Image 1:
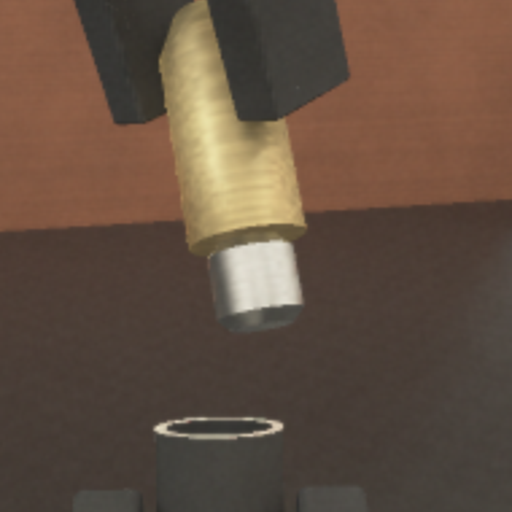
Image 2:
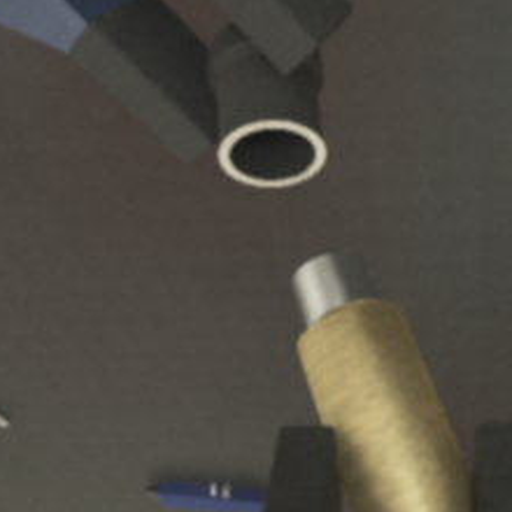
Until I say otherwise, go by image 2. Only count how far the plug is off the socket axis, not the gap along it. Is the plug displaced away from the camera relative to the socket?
Yes

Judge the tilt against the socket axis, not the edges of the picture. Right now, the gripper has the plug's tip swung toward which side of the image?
Left

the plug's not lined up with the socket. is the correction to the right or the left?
to the left
